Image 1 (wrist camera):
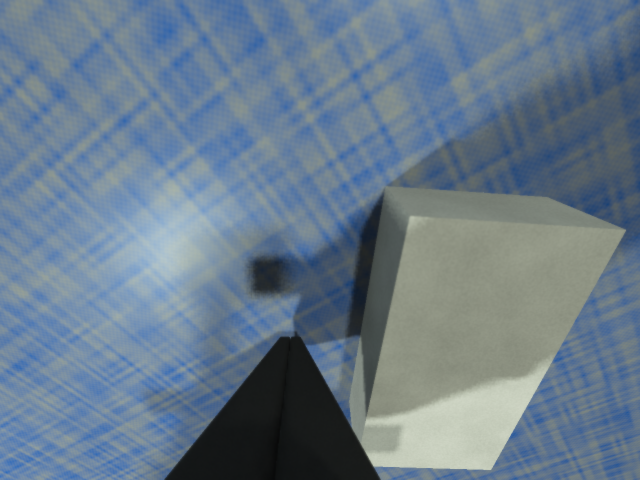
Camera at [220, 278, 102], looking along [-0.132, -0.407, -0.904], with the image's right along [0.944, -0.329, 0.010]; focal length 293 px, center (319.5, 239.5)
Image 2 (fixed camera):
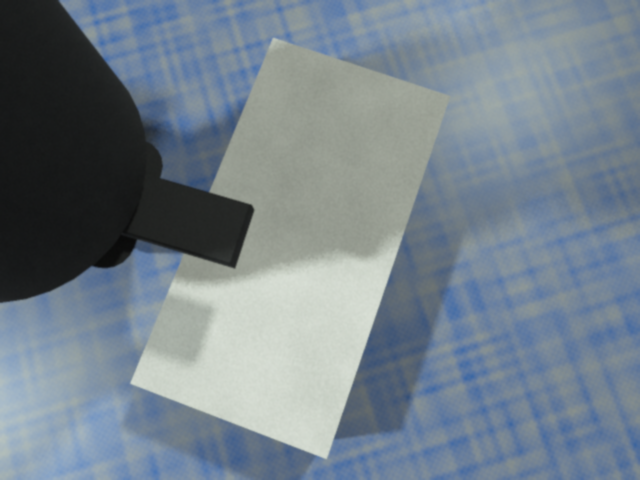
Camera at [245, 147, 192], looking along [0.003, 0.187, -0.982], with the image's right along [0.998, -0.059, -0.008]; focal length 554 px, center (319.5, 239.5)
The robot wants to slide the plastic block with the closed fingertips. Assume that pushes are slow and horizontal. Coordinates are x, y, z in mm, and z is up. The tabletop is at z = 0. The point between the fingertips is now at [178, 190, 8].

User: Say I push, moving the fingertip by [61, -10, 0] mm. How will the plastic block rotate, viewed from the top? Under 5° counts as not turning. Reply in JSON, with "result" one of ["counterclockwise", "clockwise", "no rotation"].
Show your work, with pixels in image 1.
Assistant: The push goes from [291, 350] to [435, 330].
In image 1, it goes mostly right.
The center of mass is at [443, 342]. Projected to the push's height, it's at [437, 330].
The push's line passes through the center of mass.
Pushing right, through the center of mass, slides it with almost no turn.
Answer: {"result": "no rotation"}
